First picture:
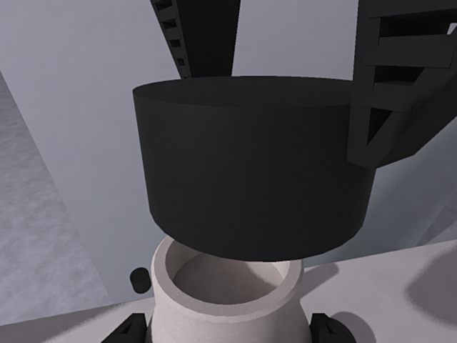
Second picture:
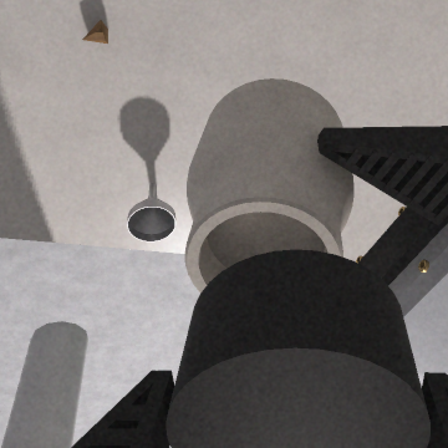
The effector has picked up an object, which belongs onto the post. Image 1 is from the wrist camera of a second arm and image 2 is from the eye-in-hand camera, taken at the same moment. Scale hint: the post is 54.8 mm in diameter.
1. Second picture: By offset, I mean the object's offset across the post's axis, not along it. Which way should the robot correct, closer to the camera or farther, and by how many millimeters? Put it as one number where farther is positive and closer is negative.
+3 mm
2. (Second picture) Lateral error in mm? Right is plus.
11 mm
